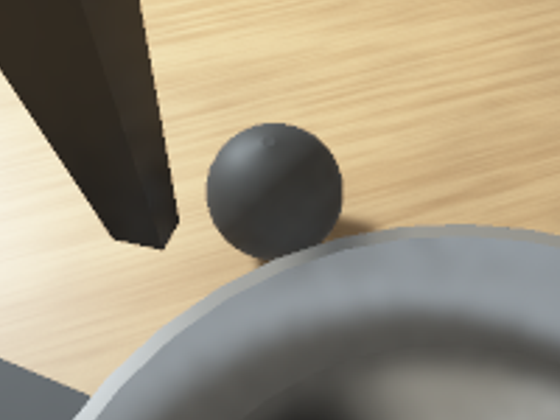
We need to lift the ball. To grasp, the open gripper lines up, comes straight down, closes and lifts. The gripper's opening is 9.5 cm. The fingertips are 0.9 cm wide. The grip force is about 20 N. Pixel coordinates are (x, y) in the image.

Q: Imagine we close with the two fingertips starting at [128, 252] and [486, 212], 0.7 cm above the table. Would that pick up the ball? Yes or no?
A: Yes
